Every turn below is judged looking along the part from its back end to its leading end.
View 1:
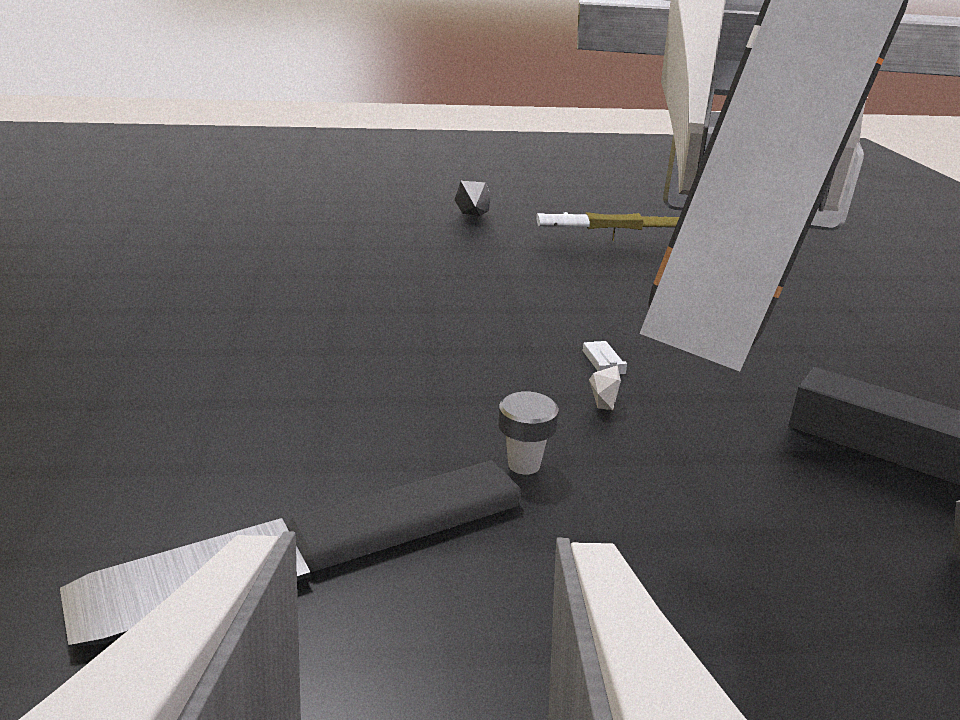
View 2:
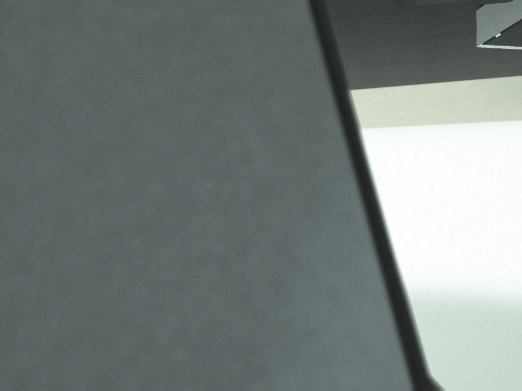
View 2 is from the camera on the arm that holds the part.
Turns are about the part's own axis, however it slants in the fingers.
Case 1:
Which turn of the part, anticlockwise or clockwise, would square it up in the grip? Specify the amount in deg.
12 deg clockwise
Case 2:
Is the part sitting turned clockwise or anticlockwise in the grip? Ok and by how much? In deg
12 deg anticlockwise
